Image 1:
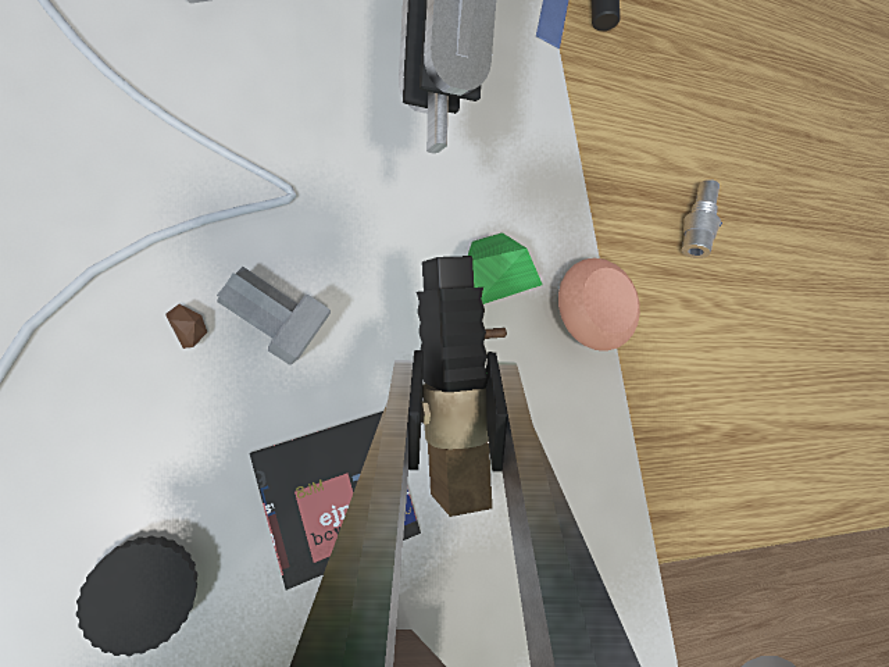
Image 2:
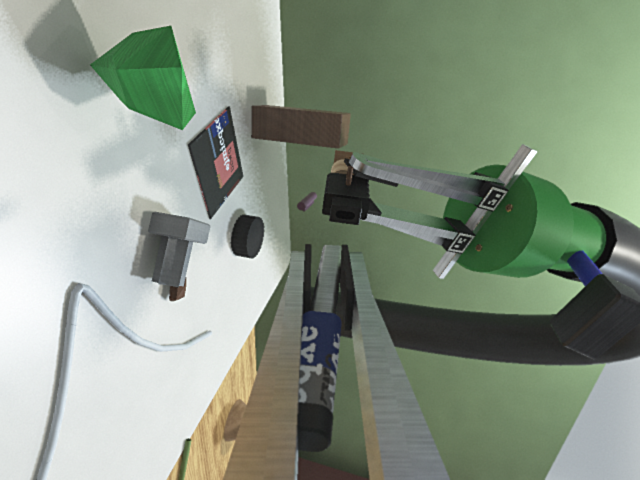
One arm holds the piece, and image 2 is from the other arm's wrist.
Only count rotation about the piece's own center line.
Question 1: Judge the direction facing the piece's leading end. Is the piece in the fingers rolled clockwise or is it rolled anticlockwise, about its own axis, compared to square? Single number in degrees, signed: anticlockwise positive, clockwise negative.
17

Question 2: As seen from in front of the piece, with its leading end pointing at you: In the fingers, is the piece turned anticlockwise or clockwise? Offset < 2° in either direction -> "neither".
anticlockwise
